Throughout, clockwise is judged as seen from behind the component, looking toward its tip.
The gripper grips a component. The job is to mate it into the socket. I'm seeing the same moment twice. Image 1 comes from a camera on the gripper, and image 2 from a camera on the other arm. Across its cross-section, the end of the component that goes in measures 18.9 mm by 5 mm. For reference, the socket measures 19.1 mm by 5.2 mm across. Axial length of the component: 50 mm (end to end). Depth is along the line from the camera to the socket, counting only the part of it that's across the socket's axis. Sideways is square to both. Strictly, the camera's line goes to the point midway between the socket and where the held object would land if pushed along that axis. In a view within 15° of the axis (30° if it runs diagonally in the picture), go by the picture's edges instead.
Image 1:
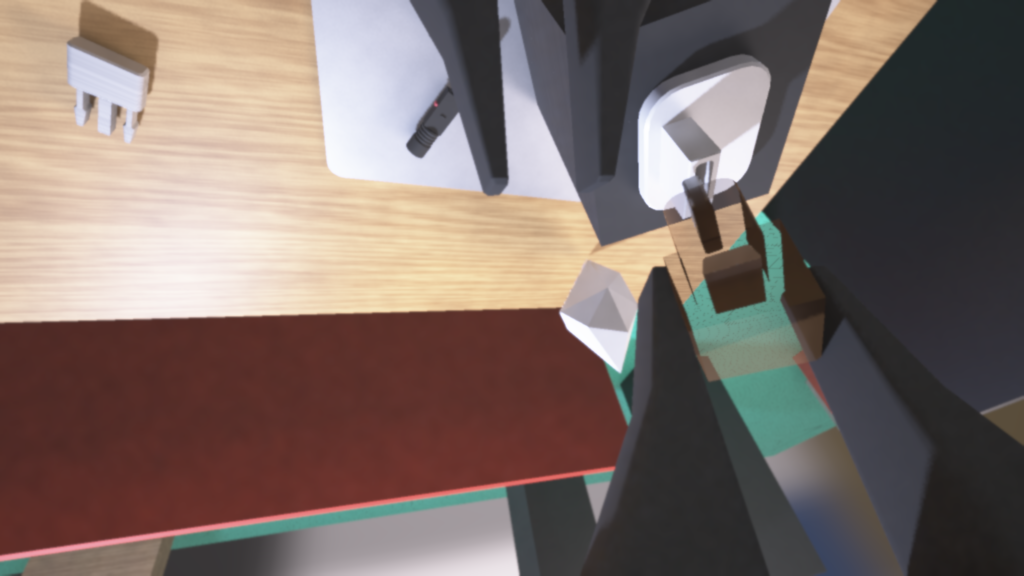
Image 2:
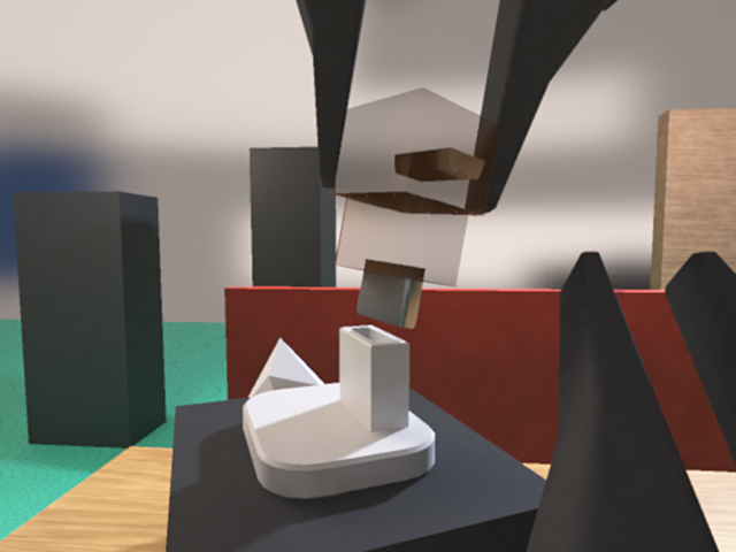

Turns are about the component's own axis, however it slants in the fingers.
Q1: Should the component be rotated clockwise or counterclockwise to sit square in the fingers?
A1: Clockwise
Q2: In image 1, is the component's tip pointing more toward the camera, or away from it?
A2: Away
